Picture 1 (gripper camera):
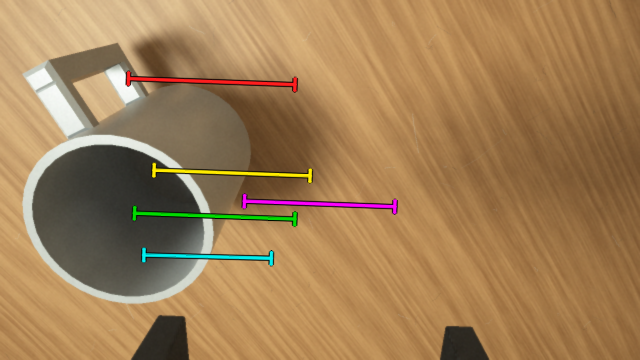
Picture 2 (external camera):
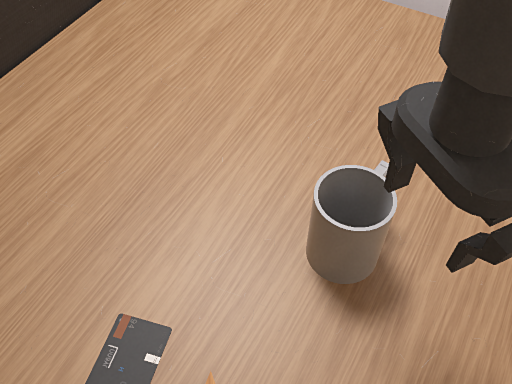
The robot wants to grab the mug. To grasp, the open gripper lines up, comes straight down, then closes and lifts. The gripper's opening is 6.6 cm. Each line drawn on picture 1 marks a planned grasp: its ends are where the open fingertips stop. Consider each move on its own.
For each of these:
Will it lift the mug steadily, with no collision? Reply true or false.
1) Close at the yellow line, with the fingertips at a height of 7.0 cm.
true
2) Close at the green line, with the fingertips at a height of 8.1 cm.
true
